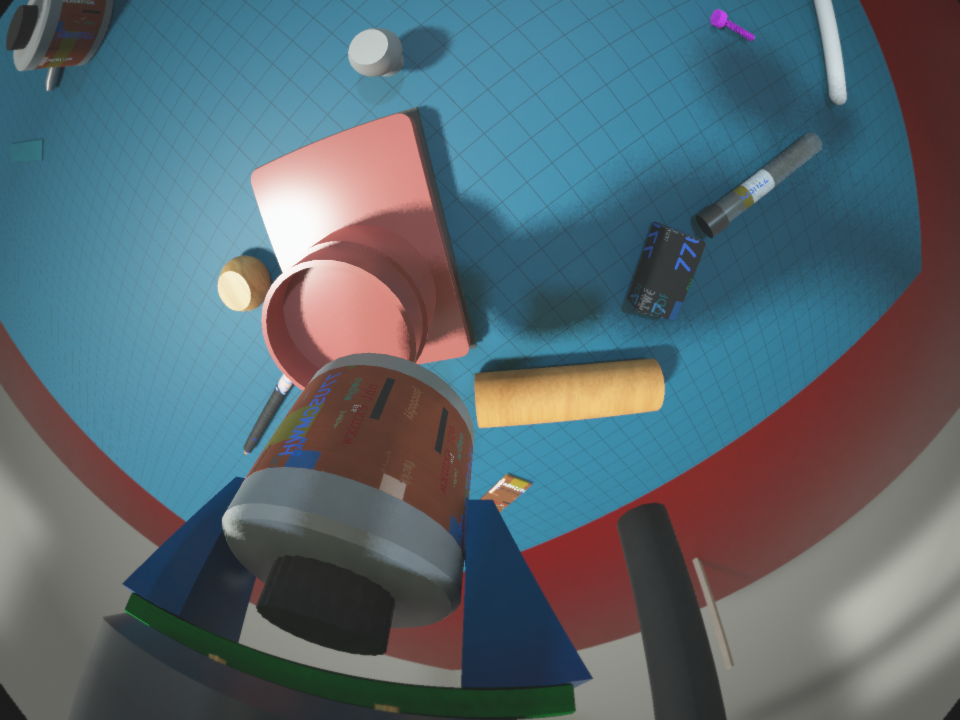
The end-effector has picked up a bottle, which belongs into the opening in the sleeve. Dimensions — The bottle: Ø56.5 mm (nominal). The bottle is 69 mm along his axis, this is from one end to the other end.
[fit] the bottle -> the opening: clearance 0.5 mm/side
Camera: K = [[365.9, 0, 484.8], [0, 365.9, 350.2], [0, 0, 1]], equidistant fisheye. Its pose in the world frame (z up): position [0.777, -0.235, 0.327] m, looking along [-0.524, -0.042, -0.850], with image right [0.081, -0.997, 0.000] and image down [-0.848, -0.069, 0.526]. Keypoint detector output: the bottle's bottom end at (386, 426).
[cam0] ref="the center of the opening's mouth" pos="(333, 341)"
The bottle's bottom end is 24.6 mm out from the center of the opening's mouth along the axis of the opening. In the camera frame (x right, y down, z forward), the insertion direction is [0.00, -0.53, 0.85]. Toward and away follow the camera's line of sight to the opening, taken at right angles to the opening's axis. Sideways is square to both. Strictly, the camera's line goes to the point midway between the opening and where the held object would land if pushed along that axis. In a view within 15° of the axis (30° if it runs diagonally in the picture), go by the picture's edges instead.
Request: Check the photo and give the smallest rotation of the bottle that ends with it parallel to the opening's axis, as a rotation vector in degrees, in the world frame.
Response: [2, -2, 0]
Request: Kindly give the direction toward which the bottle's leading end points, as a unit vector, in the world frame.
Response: [-0.04, -0.03, -1.00]
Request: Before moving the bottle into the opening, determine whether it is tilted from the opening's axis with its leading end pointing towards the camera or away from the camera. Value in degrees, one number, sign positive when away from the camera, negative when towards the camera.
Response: 1
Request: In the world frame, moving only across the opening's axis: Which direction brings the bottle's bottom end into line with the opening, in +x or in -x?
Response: +x
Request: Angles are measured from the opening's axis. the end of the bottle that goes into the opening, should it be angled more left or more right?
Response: left
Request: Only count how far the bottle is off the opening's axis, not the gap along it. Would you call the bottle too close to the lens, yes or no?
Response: No
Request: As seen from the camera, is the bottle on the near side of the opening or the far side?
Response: far
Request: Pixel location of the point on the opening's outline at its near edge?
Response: (361, 275)
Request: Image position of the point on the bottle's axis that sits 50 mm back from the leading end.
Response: (340, 563)
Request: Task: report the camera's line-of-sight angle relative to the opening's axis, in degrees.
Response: 38 degrees
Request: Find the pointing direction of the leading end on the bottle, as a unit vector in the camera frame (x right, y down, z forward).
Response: [0.03, -0.49, 0.87]
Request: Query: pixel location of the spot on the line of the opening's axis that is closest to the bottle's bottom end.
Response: (307, 381)
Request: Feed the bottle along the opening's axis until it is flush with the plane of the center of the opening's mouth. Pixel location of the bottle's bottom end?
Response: (400, 380)
